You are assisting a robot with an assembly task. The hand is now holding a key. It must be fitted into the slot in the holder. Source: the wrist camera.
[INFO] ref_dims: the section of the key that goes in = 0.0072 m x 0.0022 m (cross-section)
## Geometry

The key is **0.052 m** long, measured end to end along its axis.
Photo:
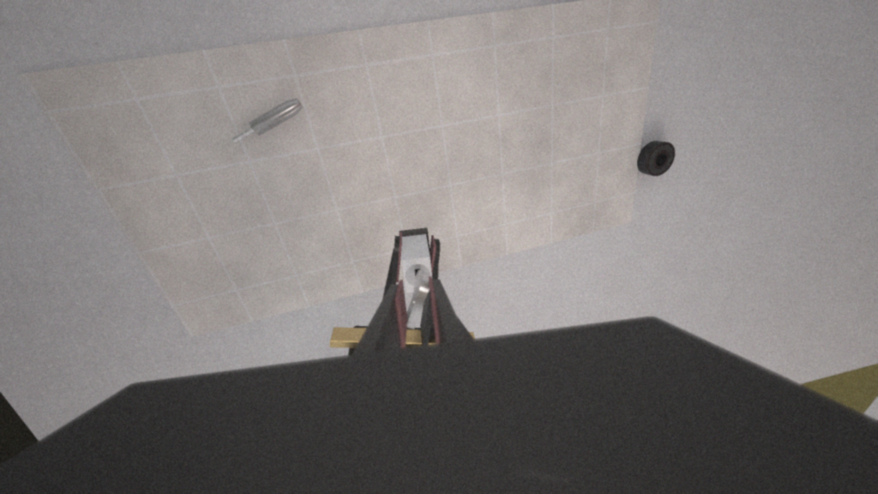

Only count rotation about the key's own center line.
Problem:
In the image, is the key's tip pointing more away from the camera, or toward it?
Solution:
away
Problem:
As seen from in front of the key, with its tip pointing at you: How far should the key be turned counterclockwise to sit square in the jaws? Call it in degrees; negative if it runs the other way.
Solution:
-26
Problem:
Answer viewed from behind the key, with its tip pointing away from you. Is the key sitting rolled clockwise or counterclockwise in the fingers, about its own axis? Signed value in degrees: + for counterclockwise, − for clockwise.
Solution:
-26
